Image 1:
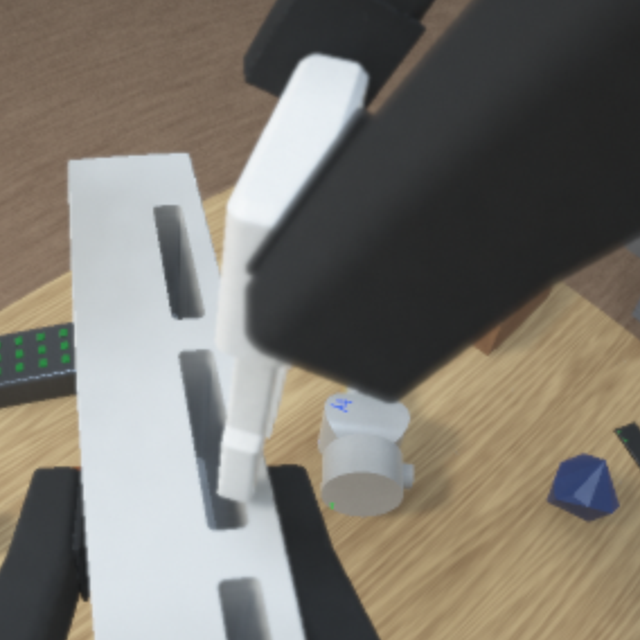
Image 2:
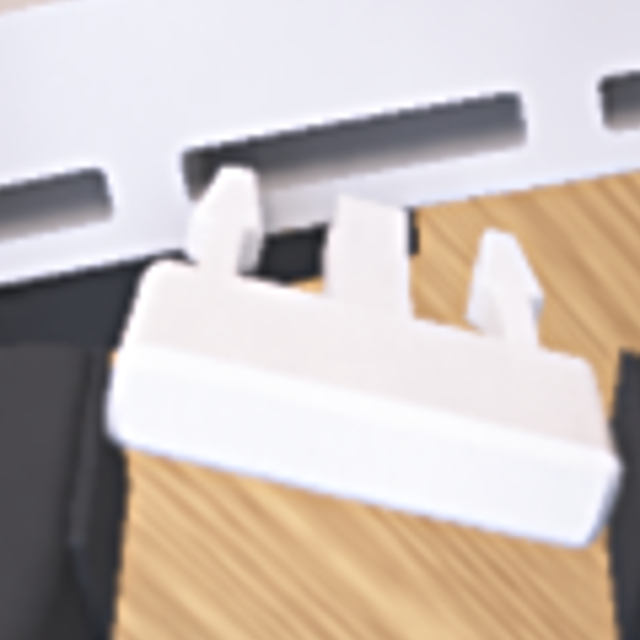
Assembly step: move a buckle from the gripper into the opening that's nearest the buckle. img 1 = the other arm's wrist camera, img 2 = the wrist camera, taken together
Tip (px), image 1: [259, 419]
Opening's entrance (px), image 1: [210, 431]
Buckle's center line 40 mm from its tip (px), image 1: [306, 147]
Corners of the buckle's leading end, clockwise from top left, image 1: [266, 348], [295, 355], [249, 504], [216, 494]
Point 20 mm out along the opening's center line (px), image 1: [221, 320]
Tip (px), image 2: [365, 223]
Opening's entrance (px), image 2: [353, 147]
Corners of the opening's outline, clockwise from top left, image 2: [176, 150], [520, 89], [529, 146], [189, 206]
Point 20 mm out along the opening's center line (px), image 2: [350, 227]
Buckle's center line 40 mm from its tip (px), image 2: [365, 434]
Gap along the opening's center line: 2 mm
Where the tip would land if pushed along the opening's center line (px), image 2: [365, 216]
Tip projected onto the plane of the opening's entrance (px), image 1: [257, 428]
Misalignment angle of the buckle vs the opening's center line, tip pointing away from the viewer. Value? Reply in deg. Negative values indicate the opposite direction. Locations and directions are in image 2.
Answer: 0
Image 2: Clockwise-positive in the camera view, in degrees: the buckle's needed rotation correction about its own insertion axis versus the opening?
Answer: -25°
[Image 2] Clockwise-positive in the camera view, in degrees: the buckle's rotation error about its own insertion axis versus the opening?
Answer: 25°
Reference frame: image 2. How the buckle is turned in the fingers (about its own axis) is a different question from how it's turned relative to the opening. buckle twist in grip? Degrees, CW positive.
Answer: +14°
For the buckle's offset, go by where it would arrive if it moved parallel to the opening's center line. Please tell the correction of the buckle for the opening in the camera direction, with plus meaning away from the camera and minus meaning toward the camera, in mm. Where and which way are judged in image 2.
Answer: -6 mm
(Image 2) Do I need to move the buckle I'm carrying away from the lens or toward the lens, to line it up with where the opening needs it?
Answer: I need to move it toward the lens.
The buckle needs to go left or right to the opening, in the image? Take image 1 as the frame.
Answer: Left
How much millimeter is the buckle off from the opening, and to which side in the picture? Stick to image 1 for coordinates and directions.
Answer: 6 mm to the right
